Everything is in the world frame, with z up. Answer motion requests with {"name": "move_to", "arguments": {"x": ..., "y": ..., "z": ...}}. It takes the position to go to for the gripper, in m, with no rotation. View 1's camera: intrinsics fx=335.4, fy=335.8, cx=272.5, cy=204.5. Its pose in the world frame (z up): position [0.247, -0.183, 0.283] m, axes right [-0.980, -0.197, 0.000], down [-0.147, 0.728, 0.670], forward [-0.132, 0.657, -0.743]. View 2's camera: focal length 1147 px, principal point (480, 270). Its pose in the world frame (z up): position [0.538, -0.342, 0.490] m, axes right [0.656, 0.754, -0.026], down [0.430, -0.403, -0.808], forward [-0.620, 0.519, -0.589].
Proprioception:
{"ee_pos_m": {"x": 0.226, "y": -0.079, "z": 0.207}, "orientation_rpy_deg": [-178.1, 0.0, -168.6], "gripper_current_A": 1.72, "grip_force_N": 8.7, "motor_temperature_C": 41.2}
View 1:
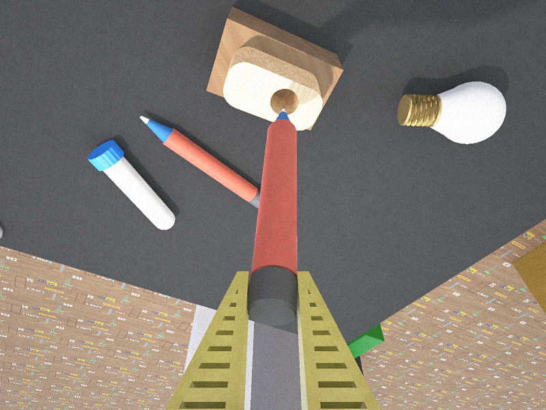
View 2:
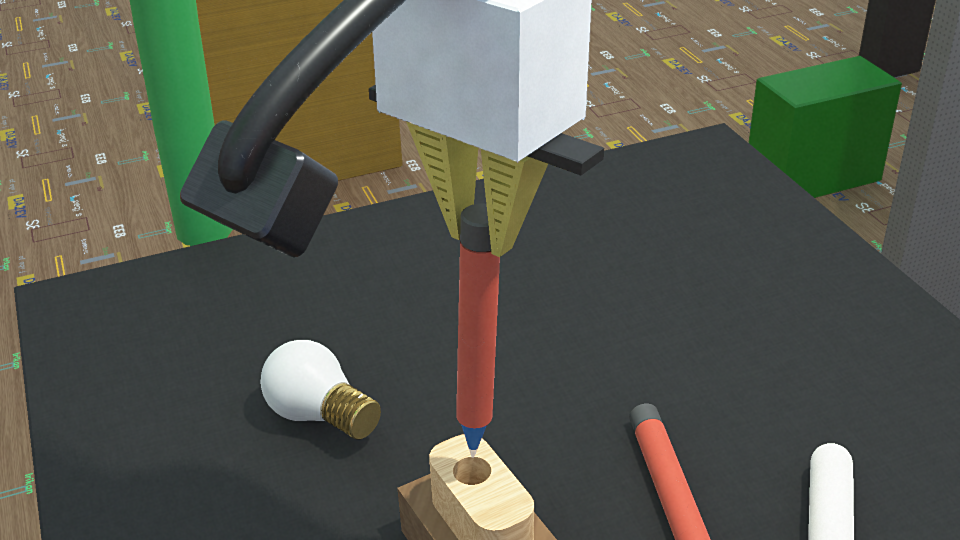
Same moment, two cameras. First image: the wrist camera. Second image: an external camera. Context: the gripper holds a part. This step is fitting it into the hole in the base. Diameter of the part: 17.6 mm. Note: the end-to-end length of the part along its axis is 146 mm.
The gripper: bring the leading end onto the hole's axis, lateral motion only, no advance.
{"name": "move_to", "arguments": {"x": 0.225, "y": -0.079, "z": 0.207}}
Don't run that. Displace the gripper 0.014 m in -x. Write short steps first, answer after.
Now at {"x": 0.226, "y": -0.079, "z": 0.207}
Move by {"x": -0.014, "y": 0.000, "z": 0.000}
x: 0.226 - 0.014 = 0.212
y: -0.079 + 0.000 = -0.079
z: 0.207 + 0.000 = 0.207
Answer: {"name": "move_to", "arguments": {"x": 0.212, "y": -0.079, "z": 0.207}}
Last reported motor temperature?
41.2 C
